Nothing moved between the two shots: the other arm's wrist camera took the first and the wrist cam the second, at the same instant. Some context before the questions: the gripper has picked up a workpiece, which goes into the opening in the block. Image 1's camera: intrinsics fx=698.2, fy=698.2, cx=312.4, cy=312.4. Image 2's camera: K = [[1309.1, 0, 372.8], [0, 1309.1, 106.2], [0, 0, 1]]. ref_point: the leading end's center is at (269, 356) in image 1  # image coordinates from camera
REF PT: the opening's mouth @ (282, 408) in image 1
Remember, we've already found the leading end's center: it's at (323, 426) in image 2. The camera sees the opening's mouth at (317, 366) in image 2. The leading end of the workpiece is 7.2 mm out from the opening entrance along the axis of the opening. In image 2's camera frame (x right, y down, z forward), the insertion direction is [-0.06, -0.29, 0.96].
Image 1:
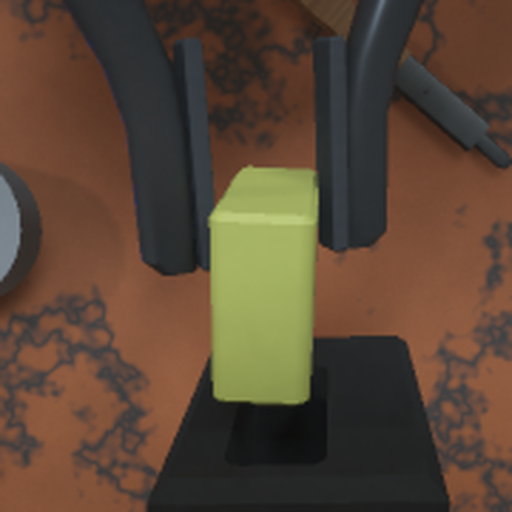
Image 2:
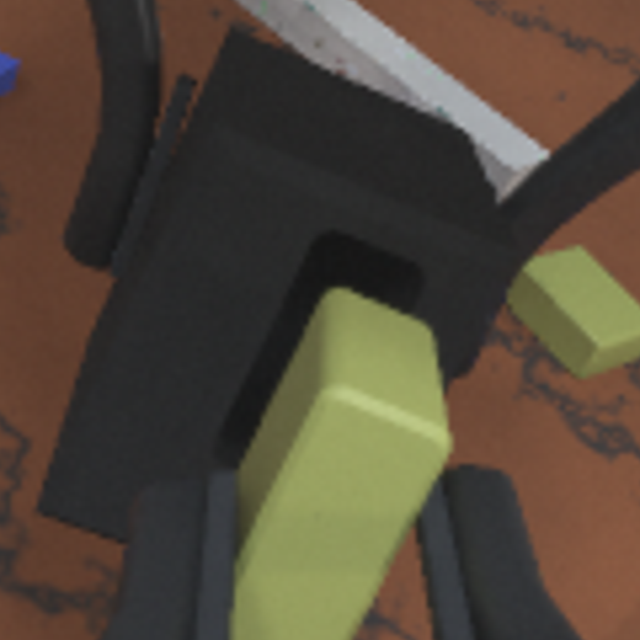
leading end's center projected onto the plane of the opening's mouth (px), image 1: (271, 400)
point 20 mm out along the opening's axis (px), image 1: (275, 277)
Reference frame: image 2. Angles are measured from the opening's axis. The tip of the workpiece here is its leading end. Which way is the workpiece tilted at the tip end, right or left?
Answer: Right
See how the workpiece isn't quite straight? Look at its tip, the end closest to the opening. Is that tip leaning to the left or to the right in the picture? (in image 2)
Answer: Right
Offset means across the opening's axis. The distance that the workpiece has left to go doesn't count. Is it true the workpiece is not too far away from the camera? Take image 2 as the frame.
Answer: No
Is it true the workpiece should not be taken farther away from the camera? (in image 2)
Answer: Yes
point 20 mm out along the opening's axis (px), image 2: (322, 466)
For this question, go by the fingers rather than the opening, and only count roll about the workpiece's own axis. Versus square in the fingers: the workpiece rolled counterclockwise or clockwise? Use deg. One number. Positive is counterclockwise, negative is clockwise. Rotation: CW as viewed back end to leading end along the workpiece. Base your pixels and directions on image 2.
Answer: -26
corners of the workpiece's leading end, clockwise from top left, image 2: (333, 290), (427, 330), (313, 555), (222, 518)
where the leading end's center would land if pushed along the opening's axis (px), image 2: (321, 392)
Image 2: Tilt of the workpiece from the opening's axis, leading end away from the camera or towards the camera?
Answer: away
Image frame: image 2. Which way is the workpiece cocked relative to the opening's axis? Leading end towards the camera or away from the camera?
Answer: away
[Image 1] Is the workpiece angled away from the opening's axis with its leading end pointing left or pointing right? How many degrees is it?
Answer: left, 4°
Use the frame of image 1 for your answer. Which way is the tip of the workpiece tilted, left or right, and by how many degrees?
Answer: Left, 4 degrees
